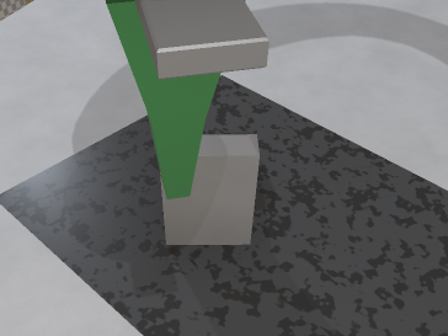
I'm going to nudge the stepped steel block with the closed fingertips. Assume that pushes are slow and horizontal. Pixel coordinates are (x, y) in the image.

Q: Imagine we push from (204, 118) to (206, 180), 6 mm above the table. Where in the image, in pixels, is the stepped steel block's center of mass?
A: (207, 188)

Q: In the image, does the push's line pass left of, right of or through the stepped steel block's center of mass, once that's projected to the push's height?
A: Through it

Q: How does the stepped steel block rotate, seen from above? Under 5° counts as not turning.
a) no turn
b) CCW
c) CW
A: a
